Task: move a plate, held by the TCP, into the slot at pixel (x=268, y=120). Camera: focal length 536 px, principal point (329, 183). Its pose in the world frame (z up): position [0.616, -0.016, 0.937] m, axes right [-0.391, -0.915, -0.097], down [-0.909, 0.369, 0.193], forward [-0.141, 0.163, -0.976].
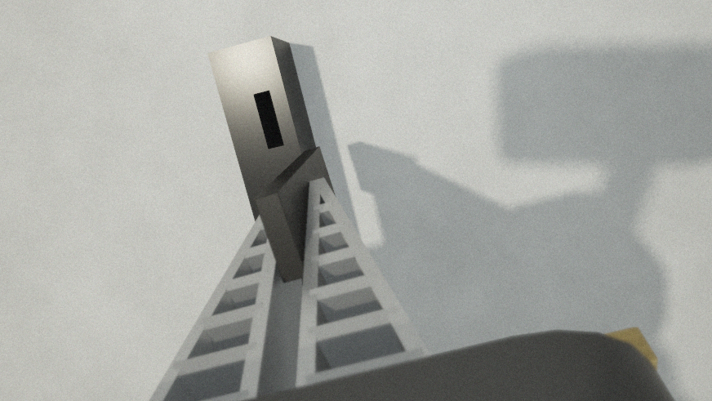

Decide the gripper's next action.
Twist the plate 4 degrees clockwise, as seen from its back end. Move the plate 1.8 cm left and 1.8 cm up in the image. Then push it straight in.
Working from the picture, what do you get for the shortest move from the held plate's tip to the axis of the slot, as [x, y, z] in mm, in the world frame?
[23.4, 9.8, 0.0]
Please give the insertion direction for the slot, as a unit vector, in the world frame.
[0.00, 0.00, -1.00]
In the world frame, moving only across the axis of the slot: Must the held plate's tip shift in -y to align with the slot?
no
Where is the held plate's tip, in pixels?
(320, 174)
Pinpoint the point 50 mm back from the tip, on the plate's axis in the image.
(297, 211)
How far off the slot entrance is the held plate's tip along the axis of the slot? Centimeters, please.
Unclear when looking along the axis: probably 0 to 1 cm. A look from the side would settle it.
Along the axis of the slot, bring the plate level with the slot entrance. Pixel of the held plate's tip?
(322, 172)
